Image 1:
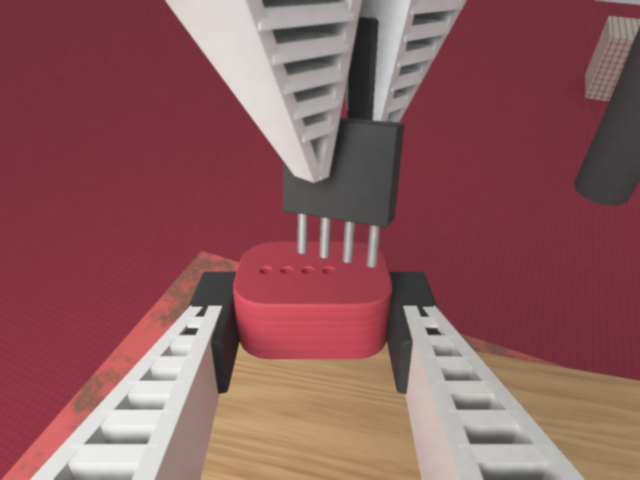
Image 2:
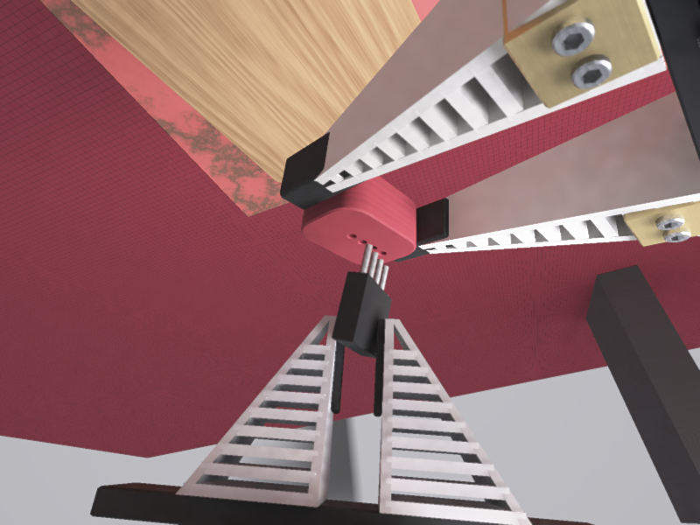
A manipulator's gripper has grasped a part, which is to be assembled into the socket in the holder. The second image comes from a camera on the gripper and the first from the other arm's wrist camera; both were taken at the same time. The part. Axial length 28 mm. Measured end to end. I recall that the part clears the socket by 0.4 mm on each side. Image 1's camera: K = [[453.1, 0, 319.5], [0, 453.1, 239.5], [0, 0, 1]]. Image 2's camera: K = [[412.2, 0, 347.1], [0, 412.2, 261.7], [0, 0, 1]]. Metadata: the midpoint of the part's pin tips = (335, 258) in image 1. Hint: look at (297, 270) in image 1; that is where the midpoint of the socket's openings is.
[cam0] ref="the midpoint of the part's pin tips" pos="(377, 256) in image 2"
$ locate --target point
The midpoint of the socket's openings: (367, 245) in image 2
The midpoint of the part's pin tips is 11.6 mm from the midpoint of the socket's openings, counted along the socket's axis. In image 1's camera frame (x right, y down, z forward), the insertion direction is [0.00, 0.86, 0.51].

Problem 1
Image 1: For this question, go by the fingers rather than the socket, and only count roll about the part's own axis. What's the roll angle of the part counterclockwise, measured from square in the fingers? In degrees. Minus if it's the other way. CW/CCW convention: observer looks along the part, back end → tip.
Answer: 19
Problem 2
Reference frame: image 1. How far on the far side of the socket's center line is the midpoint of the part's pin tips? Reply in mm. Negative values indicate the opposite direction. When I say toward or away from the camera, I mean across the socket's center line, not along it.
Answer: -12.9
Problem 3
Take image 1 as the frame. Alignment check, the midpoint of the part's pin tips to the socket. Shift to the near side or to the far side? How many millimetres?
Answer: Far side, 12.9 mm
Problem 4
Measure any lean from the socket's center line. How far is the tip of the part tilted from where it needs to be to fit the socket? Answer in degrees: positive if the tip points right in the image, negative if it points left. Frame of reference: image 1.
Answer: -3°
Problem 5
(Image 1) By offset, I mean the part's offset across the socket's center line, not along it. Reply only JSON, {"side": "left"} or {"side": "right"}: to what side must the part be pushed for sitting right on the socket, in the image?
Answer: {"side": "left"}
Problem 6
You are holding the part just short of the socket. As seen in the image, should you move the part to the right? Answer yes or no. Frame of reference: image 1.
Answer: No
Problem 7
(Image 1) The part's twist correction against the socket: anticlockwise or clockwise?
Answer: The twist correction is anticlockwise.
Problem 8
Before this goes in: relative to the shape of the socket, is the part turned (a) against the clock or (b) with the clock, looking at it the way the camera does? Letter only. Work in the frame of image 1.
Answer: b
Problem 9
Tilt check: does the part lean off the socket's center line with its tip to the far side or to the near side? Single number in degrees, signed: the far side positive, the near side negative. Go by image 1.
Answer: -10
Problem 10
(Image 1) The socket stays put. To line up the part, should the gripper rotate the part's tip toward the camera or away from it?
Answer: Rotate the tip 10° away from the camera.
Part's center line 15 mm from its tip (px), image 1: (339, 186)
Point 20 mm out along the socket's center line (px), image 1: (294, 194)
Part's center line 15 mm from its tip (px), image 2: (366, 305)
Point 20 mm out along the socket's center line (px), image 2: (364, 300)
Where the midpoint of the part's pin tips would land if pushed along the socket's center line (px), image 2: (379, 222)
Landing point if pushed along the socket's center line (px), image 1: (334, 303)
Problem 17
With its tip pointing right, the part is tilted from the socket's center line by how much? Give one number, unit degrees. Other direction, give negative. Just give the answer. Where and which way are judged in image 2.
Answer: 9
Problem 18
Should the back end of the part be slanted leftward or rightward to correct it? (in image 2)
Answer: It should be slanted rightward.
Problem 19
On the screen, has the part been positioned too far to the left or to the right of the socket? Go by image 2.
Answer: It has been positioned too far to the right.
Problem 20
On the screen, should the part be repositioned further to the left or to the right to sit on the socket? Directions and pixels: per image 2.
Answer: It should be repositioned further to the left.
